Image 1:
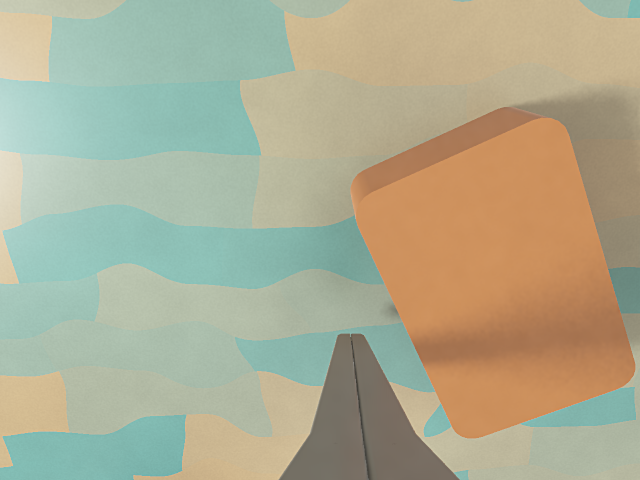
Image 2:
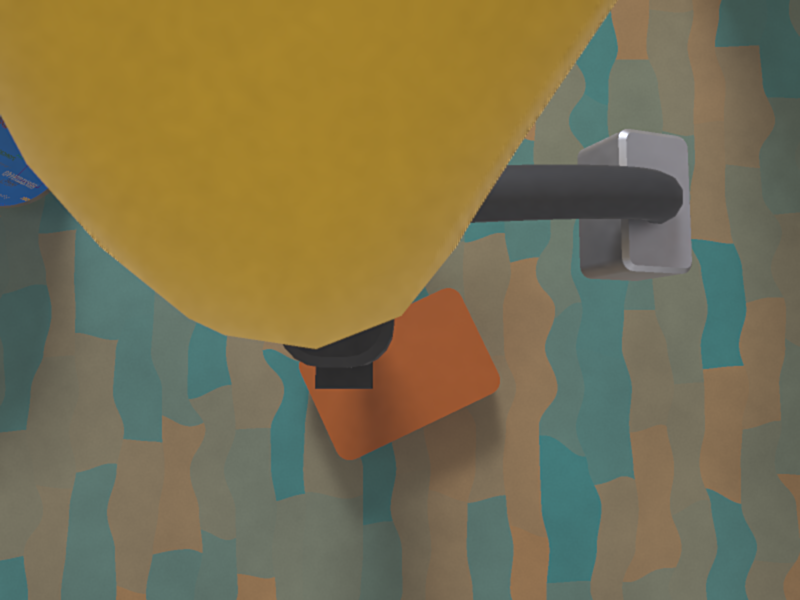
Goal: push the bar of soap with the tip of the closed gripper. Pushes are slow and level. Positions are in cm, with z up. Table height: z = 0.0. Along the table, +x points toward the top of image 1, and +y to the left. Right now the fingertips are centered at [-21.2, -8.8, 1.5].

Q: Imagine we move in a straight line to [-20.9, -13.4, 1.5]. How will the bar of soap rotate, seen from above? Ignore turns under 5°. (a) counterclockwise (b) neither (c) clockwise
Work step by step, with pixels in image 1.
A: The push goes from [350, 338] to [490, 332].
In image 1, it goes mostly right.
The center of mass is at [489, 278].
The push's line passes below the center of mass.
Pushing right, below the center of mass, turns it counterclockwise.
Answer: a
